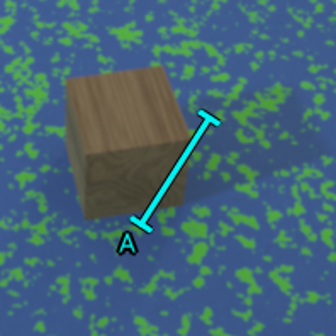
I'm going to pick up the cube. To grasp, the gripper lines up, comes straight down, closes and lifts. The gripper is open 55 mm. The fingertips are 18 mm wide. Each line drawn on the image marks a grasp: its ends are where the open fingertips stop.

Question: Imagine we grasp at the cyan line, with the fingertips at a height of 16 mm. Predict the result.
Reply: It slips out as the fingers close.
